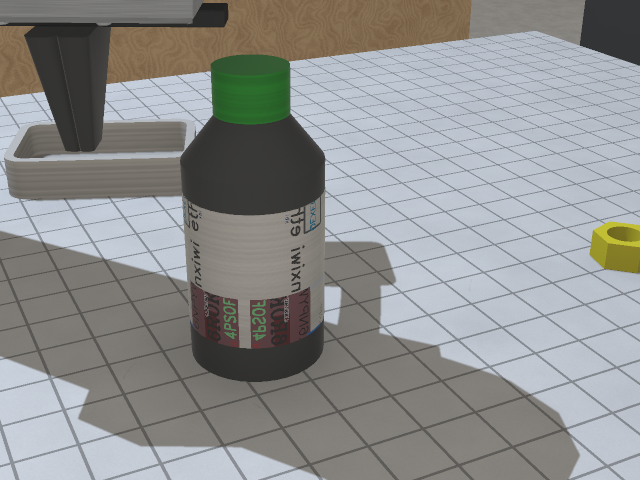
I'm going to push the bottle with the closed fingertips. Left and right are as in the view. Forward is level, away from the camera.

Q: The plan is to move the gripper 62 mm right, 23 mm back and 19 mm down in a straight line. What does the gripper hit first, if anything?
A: The bottle
